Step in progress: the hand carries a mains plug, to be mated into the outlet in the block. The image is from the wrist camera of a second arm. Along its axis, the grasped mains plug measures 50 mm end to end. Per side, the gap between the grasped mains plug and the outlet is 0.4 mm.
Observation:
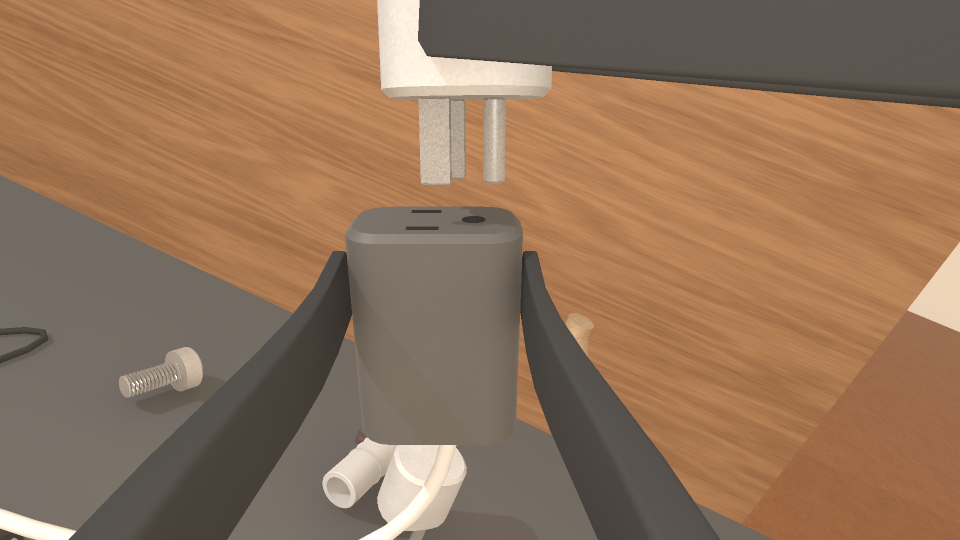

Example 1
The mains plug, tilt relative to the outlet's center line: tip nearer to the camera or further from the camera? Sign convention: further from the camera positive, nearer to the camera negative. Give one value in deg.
-7
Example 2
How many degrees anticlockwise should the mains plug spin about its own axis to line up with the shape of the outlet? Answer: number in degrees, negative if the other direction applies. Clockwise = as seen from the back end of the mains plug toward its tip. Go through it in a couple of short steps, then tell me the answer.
Across its tip, its midline runs from [431, 181] to [504, 182]
Matched to the outlet, that would run from [429, 182] to [504, 181]
So it's rolled about 13° clockwise
Answer: 13
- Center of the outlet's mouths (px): [447, 219]
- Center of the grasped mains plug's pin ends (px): [467, 182]
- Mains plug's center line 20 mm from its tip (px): [466, 85]
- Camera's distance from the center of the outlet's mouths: 12.5 cm
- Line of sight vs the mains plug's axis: 84°
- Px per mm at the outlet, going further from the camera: 1.3
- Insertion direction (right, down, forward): [0.00, 0.93, 0.38]
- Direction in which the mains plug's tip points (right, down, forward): [0.00, 0.97, 0.26]
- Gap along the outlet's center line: 8.5 mm
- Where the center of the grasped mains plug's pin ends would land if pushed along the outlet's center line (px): [467, 219]
